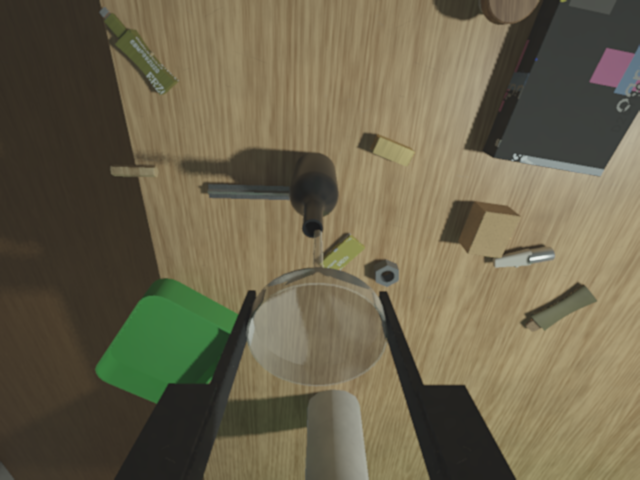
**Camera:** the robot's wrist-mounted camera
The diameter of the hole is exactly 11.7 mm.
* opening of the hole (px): [312, 229]
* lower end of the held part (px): [318, 233]
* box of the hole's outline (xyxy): [303, 221, 321, 236]
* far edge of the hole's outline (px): [312, 236]
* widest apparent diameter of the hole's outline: 17 px
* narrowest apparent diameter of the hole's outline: 15 px
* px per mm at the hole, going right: 1.5
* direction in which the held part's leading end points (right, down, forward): [0.00, -0.49, 0.87]
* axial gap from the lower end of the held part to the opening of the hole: 1.53 cm
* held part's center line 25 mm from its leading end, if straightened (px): [317, 254]
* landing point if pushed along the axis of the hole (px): [318, 222]

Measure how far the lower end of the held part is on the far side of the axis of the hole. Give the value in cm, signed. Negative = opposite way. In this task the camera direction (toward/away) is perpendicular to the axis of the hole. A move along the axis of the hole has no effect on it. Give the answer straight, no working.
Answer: -0.50

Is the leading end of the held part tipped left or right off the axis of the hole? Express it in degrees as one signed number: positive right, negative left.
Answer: 0

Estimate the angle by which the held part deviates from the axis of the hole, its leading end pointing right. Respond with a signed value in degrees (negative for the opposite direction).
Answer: 0

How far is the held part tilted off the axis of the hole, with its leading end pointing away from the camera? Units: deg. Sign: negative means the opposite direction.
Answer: 0
